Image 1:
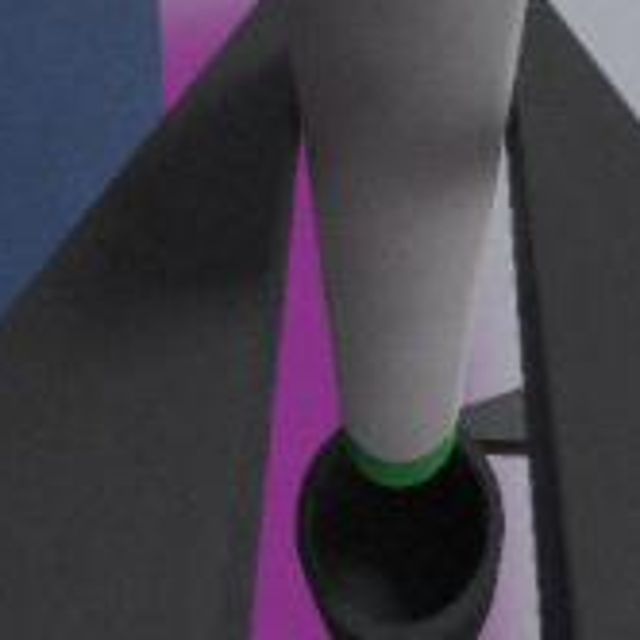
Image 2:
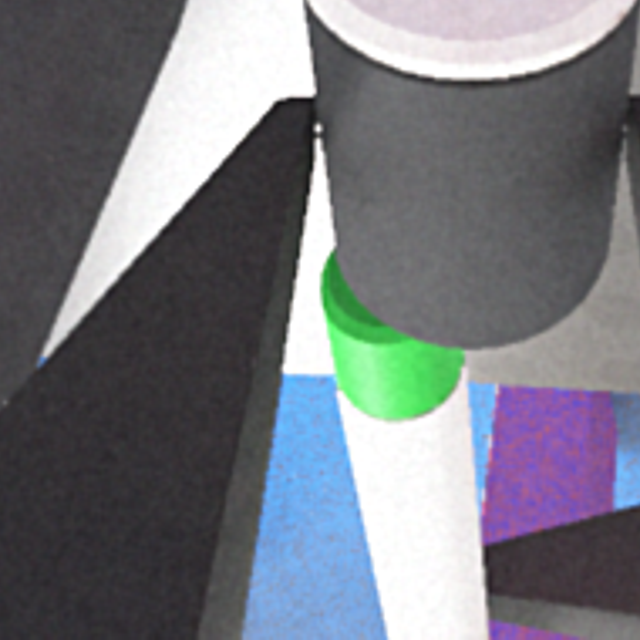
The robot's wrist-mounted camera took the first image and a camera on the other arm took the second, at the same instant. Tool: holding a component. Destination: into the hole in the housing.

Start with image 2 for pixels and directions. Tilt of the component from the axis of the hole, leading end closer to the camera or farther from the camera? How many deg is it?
farther, 2 deg

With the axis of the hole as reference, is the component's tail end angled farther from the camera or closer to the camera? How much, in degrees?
closer, 2 deg

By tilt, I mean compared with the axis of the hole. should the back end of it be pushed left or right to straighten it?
left

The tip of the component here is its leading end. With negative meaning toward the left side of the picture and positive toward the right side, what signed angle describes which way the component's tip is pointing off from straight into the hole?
-2°
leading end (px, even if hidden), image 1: (398, 424)
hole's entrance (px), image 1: (399, 518)
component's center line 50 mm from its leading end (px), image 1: (401, 278)
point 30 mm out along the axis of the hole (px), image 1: (391, 446)
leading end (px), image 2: (386, 271)
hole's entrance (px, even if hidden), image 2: (471, 215)
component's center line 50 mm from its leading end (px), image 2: (425, 534)
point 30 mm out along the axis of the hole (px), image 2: (471, 397)
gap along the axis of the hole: 8.2 mm
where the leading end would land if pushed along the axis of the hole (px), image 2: (382, 215)
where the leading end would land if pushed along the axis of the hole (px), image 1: (400, 444)
